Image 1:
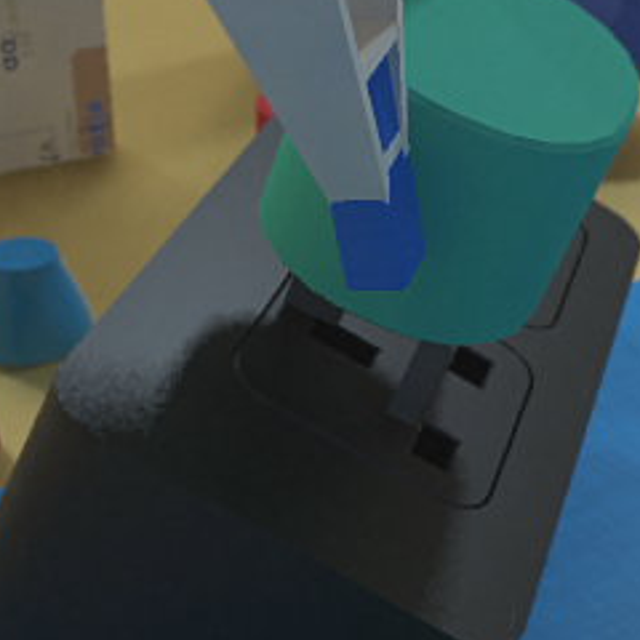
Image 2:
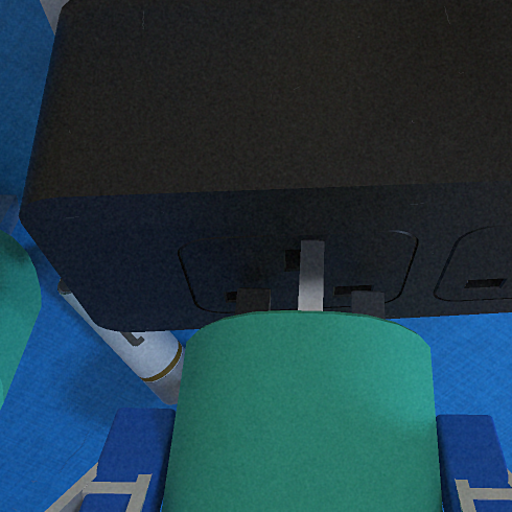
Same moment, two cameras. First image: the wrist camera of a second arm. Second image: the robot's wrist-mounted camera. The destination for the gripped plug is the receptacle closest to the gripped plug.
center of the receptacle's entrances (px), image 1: (392, 369)
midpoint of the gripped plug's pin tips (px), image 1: (363, 333)
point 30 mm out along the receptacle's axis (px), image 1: (497, 193)
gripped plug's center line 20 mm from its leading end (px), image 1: (415, 217)
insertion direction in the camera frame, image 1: [-0.43, 0.70, 0.56]
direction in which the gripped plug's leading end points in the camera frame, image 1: [-0.34, 0.70, 0.63]
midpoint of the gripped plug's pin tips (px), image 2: (311, 269)
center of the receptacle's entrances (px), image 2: (299, 276)
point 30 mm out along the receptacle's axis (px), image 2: (306, 443)
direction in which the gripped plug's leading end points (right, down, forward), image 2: [0.00, -0.78, 0.63]
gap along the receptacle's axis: 1.2 mm
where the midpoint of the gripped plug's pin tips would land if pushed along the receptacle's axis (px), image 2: (311, 263)
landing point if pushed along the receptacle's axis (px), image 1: (359, 340)
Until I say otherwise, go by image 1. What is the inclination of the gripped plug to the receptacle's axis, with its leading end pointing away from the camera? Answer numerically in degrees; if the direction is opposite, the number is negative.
5
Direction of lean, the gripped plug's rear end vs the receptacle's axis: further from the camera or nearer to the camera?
nearer
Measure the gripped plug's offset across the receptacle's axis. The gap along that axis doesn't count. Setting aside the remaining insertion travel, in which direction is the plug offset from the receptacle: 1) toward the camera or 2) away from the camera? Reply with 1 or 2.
2
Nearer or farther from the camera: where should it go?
nearer
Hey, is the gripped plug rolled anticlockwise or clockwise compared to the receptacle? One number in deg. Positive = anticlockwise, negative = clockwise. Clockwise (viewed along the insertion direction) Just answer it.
0
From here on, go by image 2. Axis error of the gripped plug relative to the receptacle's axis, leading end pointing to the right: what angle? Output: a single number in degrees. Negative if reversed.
4
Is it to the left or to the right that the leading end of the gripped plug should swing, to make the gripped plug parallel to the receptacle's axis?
left
